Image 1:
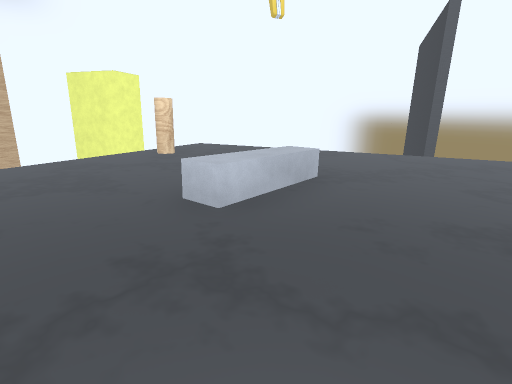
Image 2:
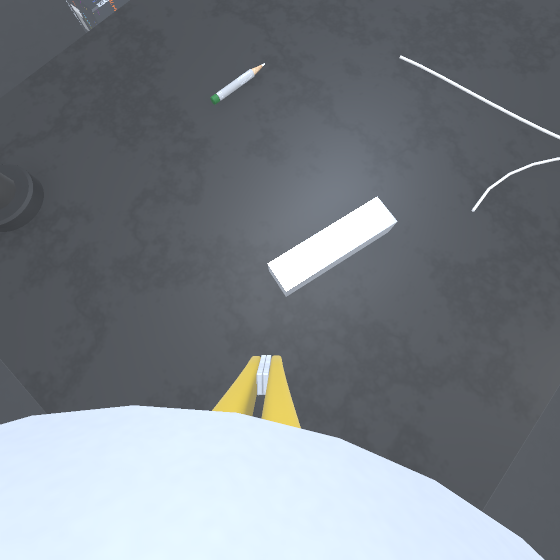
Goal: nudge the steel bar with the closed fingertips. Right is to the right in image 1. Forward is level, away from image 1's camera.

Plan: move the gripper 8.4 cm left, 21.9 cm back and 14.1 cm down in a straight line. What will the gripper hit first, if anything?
Nothing
